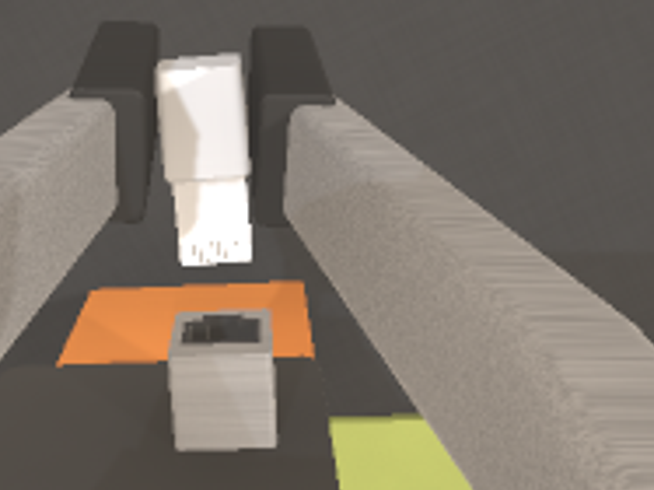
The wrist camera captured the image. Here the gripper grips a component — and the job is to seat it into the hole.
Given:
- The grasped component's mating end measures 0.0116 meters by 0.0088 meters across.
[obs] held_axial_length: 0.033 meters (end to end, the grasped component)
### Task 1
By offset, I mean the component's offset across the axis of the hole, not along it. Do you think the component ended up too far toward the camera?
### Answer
Yes
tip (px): (216, 256)
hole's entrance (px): (221, 331)
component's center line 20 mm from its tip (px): (205, 140)
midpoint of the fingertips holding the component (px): (203, 79)
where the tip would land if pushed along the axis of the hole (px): (223, 354)
